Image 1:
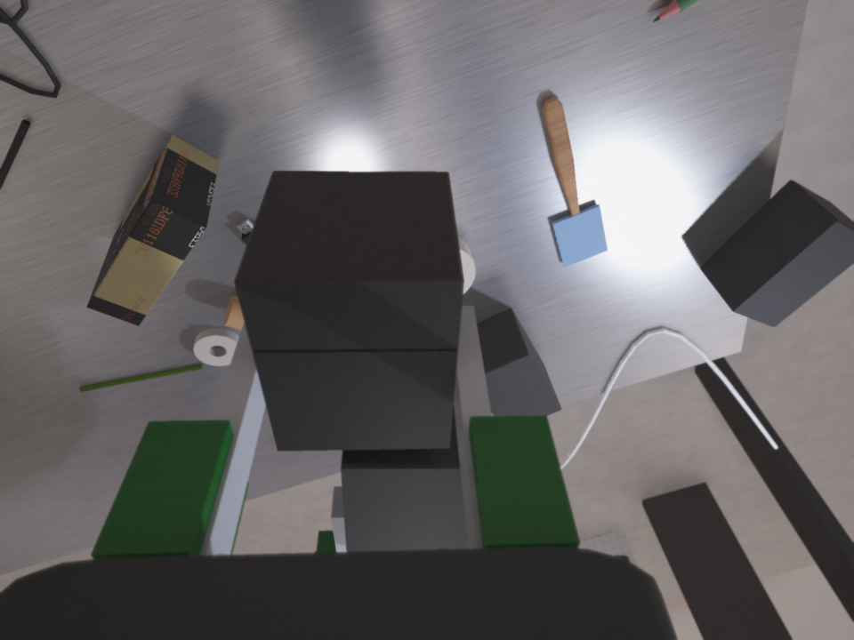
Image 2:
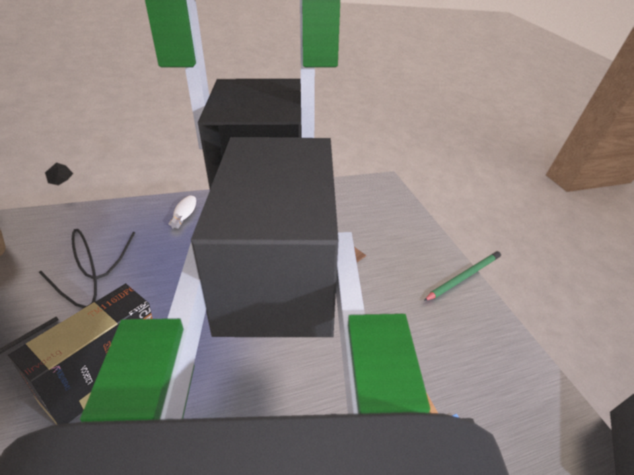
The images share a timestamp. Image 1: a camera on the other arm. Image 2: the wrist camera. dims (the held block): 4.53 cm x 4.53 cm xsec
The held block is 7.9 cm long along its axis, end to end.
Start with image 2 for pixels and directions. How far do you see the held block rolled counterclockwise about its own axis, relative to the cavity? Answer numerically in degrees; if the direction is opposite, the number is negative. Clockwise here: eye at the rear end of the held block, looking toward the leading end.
0

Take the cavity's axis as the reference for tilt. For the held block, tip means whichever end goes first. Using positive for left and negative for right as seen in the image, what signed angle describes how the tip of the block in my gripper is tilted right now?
-2°

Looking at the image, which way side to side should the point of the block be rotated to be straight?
Left

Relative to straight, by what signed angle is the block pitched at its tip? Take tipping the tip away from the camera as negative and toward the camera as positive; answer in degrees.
-2°

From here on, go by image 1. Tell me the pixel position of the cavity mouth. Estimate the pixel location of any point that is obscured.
(367, 385)

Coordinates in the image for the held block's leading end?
(414, 409)

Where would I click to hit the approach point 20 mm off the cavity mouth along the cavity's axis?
(370, 424)

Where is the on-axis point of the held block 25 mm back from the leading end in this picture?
(411, 455)

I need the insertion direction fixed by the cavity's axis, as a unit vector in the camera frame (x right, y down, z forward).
[0.03, -0.74, -0.67]

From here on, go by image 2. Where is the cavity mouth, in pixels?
(254, 167)

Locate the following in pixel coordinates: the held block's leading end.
(282, 180)

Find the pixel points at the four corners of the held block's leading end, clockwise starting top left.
(233, 138), (328, 138), (326, 217), (242, 217)

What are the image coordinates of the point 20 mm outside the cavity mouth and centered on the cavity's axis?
(250, 188)

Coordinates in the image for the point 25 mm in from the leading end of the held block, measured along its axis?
(279, 208)

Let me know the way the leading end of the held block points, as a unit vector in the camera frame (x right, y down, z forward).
[-0.01, -0.60, 0.80]

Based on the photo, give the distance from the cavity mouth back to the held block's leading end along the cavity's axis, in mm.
12.7

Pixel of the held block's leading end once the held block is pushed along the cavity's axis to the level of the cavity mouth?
(283, 167)

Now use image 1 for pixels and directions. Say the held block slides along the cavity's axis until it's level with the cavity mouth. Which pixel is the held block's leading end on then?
(414, 384)
